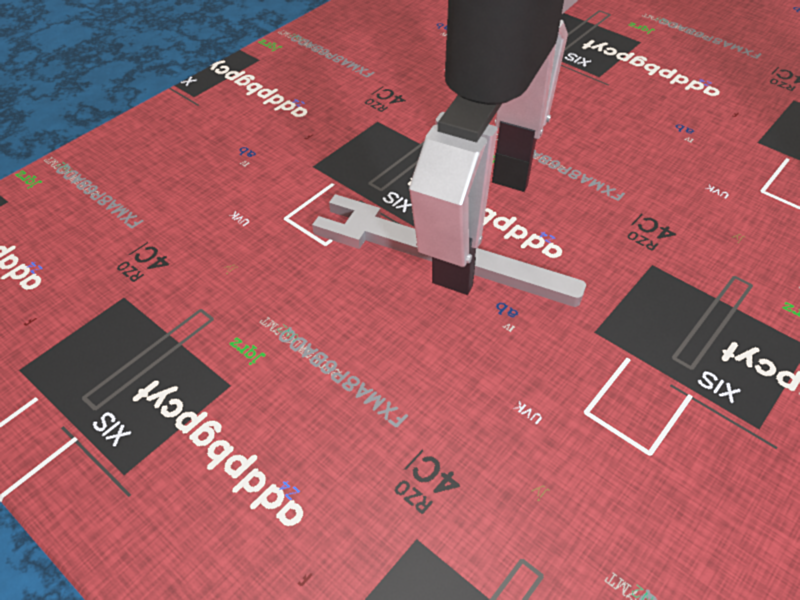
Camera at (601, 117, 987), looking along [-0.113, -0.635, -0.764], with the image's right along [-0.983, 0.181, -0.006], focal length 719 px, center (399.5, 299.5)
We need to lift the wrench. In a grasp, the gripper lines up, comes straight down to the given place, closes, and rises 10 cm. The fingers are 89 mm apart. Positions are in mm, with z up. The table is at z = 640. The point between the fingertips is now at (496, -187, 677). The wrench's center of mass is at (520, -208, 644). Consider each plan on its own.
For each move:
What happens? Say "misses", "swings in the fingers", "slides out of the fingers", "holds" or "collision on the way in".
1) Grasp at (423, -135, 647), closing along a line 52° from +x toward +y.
misses
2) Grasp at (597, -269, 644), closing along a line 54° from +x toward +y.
misses
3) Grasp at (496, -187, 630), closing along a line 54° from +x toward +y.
collision on the way in
